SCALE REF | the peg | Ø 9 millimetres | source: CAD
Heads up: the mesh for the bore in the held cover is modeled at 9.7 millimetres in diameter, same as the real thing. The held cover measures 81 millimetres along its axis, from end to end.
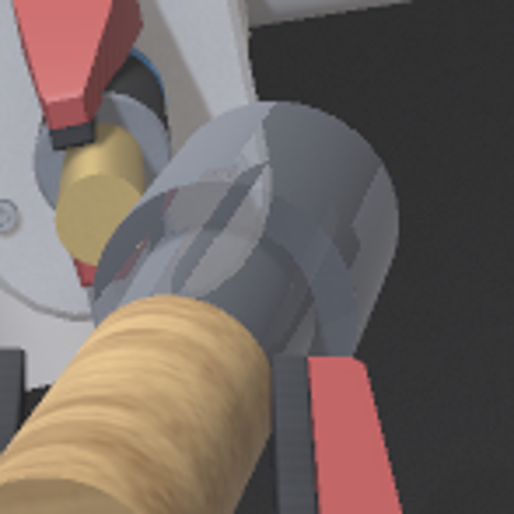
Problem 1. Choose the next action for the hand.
Swing the held cover's back end 14° to the right and 7° toward the top of the picture, pivoting on its leading end. Move the held cover 15 mm to the left and 5 mm toward the bottom of the picture. Then guide it straight on.

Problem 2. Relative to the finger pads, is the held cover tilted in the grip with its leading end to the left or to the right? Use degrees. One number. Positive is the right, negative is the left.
13
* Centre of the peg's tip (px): (101, 219)
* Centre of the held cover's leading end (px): (280, 216)
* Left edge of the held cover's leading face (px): (163, 208)
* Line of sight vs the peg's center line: 10°
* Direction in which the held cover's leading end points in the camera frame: [0.21, -0.21, 0.95]

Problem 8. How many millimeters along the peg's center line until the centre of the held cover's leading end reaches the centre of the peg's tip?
Can't tell exactly when looking along the axis: about 20 to 44 mm. A look from the side would settle it.
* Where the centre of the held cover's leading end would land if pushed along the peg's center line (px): (259, 165)
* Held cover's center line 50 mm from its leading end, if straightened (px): (335, 352)
